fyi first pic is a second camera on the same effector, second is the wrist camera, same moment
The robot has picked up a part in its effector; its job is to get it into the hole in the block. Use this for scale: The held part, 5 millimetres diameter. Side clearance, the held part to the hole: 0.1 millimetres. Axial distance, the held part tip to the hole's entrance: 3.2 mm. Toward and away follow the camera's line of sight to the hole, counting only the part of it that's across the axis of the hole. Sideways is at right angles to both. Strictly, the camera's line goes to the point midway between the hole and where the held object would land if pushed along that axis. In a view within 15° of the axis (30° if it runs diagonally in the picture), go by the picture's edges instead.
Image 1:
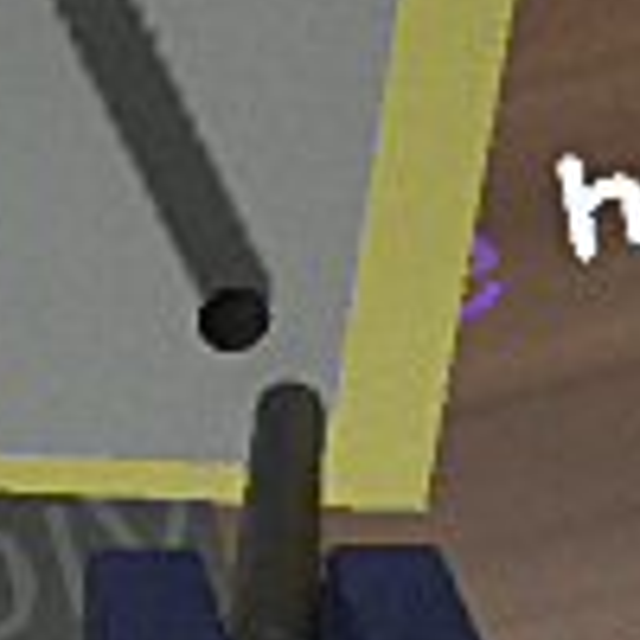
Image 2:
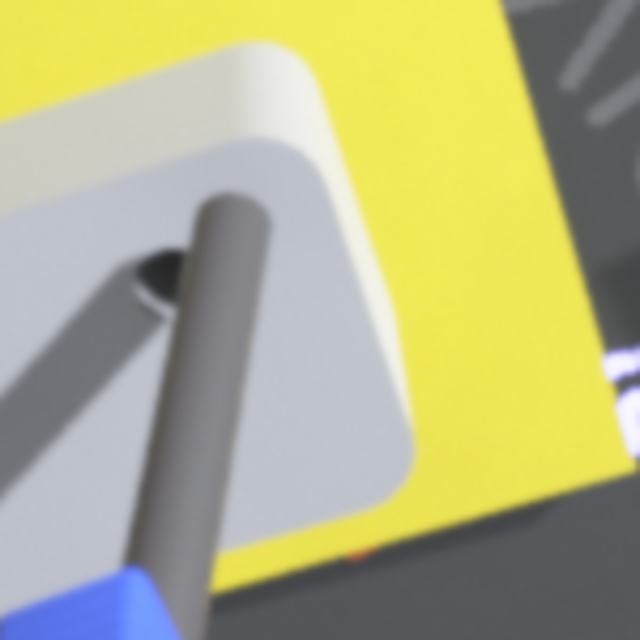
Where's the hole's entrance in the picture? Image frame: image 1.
(233, 320)

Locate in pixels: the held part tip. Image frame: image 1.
(290, 413)

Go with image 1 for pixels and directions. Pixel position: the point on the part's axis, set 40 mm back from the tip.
(276, 587)

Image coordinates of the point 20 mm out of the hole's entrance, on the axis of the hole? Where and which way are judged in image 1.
(283, 451)

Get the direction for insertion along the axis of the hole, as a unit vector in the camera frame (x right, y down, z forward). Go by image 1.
[0.01, -0.41, 0.91]

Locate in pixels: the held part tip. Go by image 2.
(233, 219)

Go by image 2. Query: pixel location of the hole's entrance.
(173, 284)

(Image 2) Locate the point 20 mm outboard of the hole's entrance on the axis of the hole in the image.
(166, 420)

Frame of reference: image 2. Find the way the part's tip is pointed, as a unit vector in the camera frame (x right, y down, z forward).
[0.15, -0.67, 0.73]

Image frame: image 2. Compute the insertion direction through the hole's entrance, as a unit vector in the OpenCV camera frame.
[0.04, -0.44, 0.90]

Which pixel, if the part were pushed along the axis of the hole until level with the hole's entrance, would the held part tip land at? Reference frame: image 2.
(233, 201)

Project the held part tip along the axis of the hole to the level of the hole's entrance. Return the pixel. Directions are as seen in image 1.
(282, 392)

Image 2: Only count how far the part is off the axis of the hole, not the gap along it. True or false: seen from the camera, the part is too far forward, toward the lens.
True

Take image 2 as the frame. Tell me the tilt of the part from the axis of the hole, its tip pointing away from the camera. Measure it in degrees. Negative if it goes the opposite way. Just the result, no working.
-16

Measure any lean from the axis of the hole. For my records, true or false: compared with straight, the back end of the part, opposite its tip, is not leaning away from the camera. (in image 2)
False

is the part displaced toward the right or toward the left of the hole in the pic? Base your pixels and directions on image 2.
toward the right

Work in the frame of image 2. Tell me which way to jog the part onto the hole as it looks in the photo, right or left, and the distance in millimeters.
Left, 4 millimeters

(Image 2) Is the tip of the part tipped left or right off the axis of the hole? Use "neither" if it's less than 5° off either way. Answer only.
Right

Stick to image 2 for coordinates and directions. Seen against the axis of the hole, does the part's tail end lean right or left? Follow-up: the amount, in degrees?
Left, 7°
